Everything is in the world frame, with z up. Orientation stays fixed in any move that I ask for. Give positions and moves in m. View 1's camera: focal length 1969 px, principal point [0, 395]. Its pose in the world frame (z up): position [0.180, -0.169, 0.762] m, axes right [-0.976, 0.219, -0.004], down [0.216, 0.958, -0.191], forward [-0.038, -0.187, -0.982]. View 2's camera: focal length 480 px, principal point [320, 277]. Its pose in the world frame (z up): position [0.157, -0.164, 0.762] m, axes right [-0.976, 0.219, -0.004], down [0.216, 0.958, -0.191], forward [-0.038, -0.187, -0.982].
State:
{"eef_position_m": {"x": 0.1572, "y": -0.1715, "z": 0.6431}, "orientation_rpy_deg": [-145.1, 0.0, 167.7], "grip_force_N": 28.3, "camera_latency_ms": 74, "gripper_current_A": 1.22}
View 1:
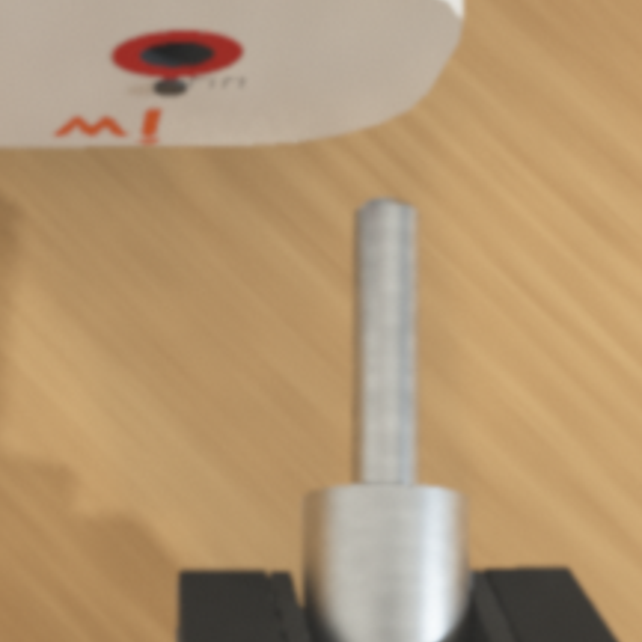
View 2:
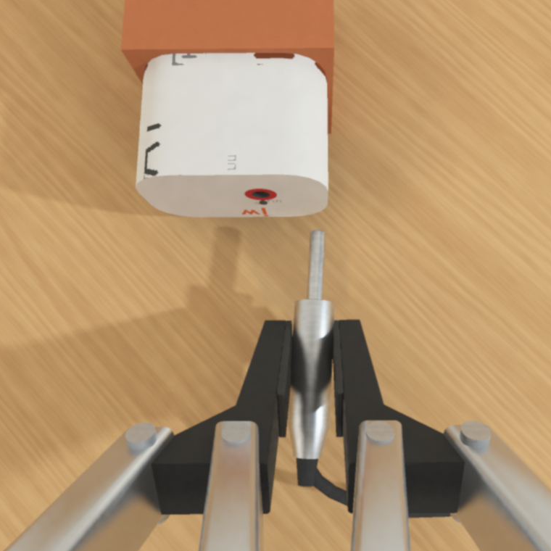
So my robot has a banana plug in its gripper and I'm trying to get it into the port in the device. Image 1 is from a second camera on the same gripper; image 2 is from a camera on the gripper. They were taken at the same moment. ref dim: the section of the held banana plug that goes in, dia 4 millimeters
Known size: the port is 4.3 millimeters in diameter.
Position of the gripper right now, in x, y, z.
{"x": 0.1572, "y": -0.1715, "z": 0.6431}
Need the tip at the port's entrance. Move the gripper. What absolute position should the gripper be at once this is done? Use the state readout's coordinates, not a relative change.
{"x": 0.1688, "y": -0.1806, "z": 0.6517}
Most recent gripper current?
1.22 A
